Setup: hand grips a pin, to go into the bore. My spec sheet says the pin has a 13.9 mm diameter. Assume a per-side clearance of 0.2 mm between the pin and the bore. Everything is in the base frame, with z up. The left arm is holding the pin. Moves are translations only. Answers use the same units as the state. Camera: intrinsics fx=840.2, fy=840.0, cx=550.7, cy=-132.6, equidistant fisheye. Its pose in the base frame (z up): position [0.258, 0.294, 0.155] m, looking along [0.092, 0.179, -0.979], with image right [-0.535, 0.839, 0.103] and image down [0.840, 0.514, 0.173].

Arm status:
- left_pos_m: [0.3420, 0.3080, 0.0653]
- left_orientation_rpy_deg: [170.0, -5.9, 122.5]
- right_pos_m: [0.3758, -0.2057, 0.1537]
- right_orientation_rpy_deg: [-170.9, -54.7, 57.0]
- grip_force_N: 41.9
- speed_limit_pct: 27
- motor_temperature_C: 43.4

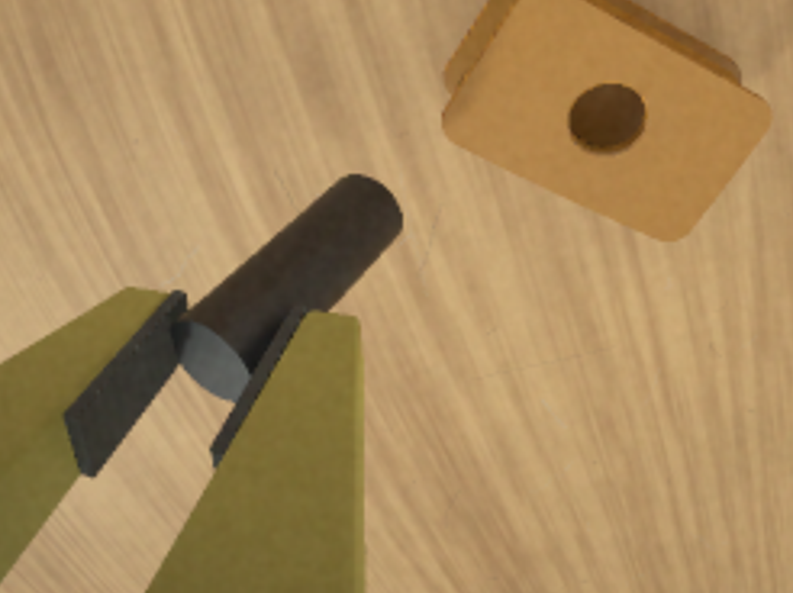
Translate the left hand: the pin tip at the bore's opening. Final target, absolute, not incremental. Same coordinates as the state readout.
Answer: [0.3111, 0.3388, 0.0531]

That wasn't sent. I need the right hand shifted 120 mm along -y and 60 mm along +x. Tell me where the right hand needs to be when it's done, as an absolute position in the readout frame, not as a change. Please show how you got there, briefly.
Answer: Now at [0.3758, -0.2057, 0.1537]
Move by [0.0600, -0.1200, 0.0000]
x: 0.3758 + 0.0600 = 0.4358
y: -0.2057 - 0.1200 = -0.3257
z: 0.1537 + 0.0000 = 0.1537
Final answer: [0.4358, -0.3257, 0.1537]

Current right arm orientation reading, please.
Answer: [-170.9, -54.7, 57.0]
